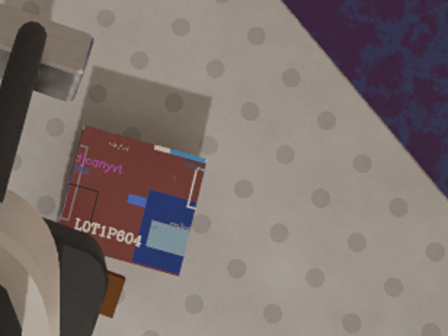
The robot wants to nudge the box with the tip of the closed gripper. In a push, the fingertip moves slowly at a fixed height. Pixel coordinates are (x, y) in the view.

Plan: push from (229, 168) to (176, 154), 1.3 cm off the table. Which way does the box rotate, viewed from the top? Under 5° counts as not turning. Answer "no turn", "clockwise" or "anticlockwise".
anticlockwise
